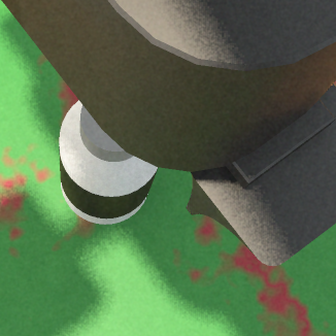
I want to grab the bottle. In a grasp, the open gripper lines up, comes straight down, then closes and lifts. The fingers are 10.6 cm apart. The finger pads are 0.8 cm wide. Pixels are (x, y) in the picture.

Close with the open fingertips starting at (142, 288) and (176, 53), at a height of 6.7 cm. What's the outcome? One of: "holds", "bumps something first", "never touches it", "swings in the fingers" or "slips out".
slips out
